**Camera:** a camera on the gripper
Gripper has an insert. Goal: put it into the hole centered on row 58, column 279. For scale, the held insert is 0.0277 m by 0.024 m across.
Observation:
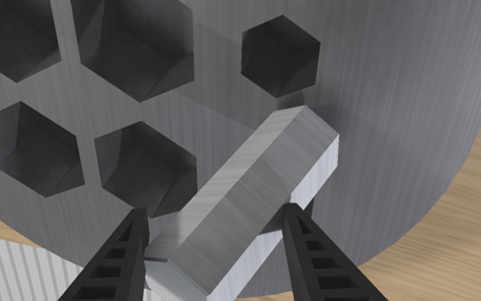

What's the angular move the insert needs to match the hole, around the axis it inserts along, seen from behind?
2.9 degrees clockwise
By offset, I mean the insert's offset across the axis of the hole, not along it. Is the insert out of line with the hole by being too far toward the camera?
No
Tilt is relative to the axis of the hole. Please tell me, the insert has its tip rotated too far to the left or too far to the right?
Too far to the right.
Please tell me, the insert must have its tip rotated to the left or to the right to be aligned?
To the left.
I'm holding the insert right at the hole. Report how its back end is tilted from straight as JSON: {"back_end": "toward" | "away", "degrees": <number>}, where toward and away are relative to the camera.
{"back_end": "away", "degrees": 14.5}
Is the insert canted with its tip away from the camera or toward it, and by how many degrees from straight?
Tip toward the camera, 14.5°
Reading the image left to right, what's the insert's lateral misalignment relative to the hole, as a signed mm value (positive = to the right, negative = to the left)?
+17 mm
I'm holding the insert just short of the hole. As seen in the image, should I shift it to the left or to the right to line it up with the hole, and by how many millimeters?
To the left, 17 mm
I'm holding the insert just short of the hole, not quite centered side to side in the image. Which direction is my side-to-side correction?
Leftward.
